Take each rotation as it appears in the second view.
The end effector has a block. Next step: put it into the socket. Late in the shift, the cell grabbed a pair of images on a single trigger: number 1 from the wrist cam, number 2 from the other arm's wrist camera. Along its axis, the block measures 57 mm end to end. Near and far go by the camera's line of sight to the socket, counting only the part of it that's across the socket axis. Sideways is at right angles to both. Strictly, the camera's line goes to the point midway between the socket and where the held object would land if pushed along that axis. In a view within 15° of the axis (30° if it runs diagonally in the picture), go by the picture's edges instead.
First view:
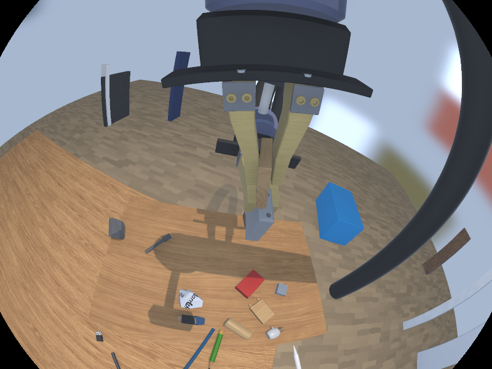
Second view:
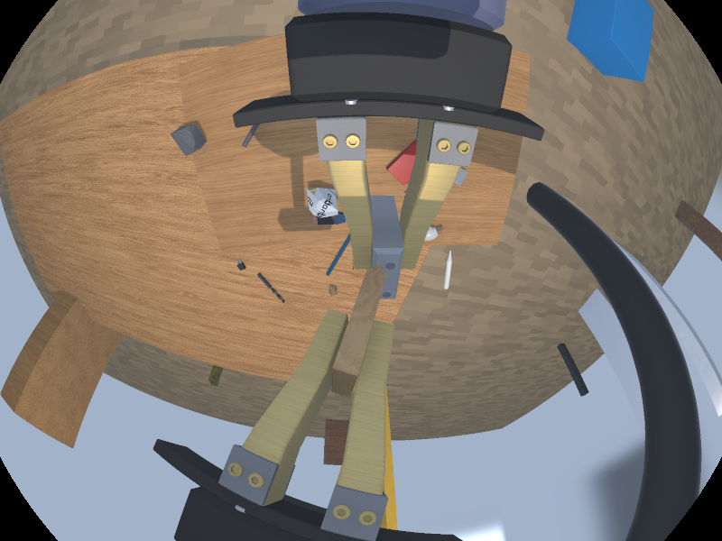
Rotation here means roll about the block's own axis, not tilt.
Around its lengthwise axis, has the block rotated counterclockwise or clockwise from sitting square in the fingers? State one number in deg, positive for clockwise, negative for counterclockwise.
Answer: 7
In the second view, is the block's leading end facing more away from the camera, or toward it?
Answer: Away
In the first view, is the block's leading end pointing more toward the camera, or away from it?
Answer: Away
